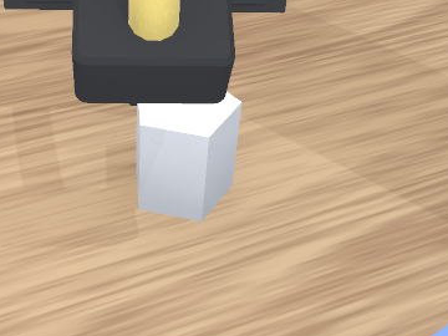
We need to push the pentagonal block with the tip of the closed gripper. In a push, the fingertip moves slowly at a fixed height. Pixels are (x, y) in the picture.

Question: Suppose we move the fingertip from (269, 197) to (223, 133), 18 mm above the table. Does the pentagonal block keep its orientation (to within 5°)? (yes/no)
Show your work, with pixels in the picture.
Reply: In the picture, it goes mostly up.
The center of mass is at (182, 146). Projected to the push's height, it's at (182, 151).
The push's line passes right of the center of mass.
Pushing up, right of the center of mass, turns it counterclockwise.
Answer: no
